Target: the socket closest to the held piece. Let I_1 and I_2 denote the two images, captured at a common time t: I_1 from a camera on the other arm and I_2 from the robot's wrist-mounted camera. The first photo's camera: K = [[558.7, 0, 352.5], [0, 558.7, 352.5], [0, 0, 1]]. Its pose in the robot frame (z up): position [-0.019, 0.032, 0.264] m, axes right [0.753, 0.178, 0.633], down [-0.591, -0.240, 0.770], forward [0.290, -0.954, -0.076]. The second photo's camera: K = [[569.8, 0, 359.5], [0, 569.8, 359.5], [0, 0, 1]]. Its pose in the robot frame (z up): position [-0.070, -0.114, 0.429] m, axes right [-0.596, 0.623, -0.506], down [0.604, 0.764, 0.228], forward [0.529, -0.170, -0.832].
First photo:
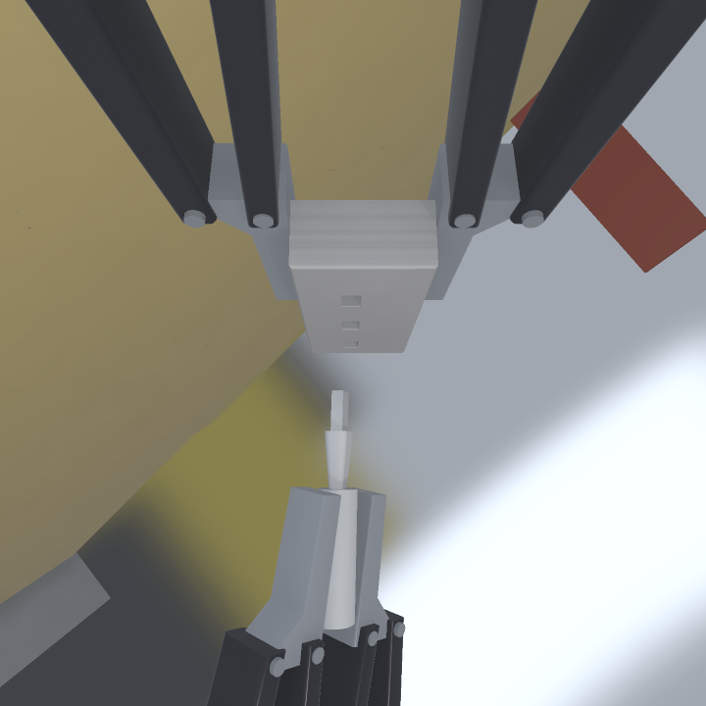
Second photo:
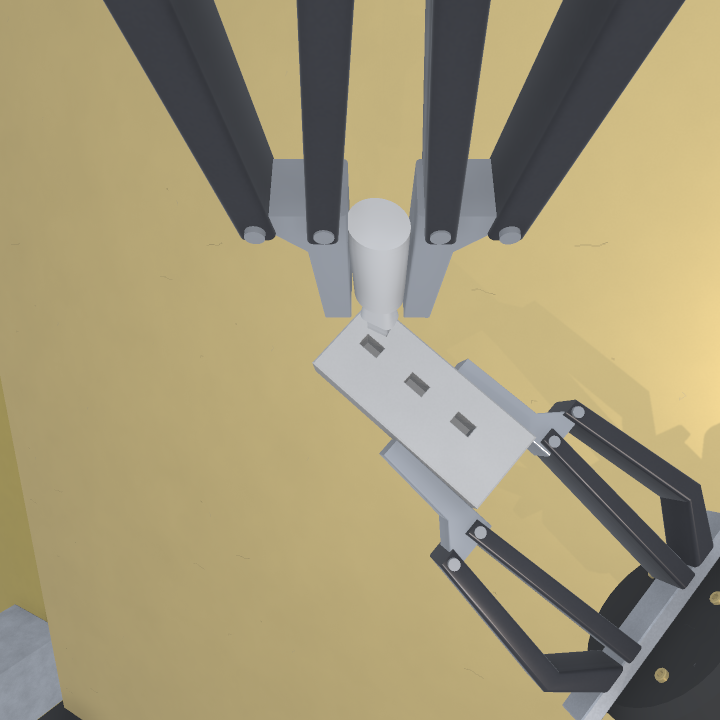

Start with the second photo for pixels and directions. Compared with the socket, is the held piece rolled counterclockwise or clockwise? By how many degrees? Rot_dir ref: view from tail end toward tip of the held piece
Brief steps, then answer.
Across its tip, its midline runs from [370, 323] to [389, 332]
Matched to the socket, that would run from [371, 321] to [387, 334]
So it's rolled about 14° counterclockwise
Final answer: counterclockwise, 14°
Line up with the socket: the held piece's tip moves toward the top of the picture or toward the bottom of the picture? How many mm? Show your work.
Tip at [379, 328], socket at [372, 345]
Gap along the axis ≈ 16.6 mm
Pushed straight in, it lands at [378, 339]
Its miss has a component of 6.0 px toward the top of the picture
Scale that way ≈ 2.56 px/mm
Offset = 6.0 / 2.56 = 2.3 mm
Final answer: down, 2.3 mm
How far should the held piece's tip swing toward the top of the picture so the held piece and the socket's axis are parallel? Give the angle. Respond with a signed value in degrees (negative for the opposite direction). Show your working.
Tip at [379, 328]
50 mm back along its center line: [378, 266]
If it were straight, that would be at [384, 277]
The difference has a component of 11.1 px toward the top of the picture
At about 3.55 px/mm, that's 11.1 / 3.55 = 3.1 mm
Its tail end leans asin(3.1 / 50) = 4° that way, so its tip points toward the bottom of the picture
Final answer: 4
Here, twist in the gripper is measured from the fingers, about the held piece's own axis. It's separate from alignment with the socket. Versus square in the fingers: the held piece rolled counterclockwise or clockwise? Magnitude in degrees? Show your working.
Across its tip, its midline runs from [370, 323] to [389, 332]
Square in the fingers, that would run from [368, 328] to [390, 327]
So it's rolled about 27° clockwise
Final answer: clockwise, 27°
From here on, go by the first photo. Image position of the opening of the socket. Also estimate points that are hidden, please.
[350, 344]
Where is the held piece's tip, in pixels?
[340, 391]
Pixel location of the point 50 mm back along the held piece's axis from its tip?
[336, 546]
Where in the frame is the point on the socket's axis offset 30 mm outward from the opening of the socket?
[350, 431]
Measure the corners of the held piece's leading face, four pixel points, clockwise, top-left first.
[331, 390], [343, 390], [348, 392], [337, 392]
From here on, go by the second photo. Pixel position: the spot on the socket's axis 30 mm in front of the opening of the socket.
[373, 324]
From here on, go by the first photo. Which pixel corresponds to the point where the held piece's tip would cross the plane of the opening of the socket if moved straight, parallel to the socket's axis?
[340, 344]
